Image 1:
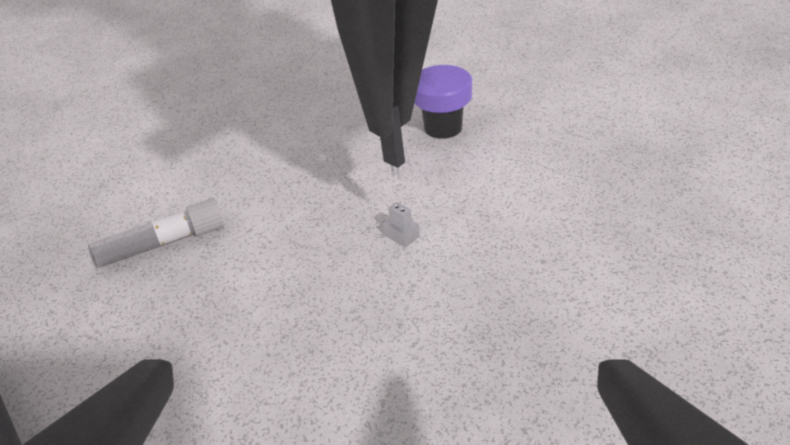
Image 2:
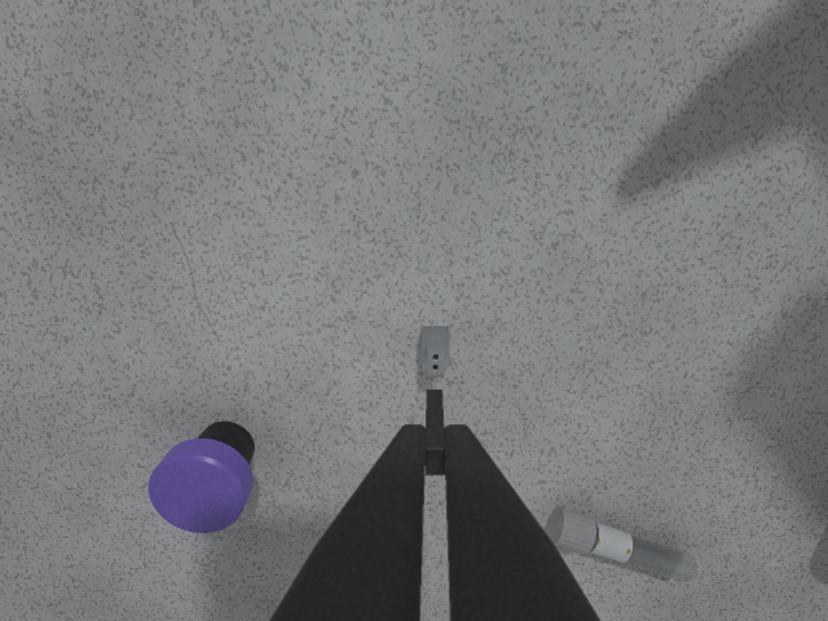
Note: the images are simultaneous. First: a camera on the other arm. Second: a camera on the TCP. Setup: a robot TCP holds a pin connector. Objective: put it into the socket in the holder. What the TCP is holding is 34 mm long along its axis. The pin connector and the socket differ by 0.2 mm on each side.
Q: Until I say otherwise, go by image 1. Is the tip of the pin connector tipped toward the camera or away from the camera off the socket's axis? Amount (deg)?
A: Toward, 1°

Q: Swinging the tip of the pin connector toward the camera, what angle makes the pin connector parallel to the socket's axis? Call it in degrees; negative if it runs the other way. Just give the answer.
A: -1
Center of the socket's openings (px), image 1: (399, 208)
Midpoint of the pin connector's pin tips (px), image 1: (396, 177)
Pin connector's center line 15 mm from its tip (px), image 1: (392, 147)
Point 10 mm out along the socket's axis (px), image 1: (397, 190)
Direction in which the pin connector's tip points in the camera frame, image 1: [0.12, 0.77, 0.63]
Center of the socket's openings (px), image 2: (435, 362)
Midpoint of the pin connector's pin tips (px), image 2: (434, 388)
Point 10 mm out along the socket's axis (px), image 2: (435, 376)
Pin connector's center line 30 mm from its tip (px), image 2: (435, 451)
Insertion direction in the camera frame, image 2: [0.00, -0.35, 0.94]
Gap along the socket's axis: 16.0 mm
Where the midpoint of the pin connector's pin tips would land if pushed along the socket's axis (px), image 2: (434, 364)
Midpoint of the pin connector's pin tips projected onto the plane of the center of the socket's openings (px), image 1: (399, 207)
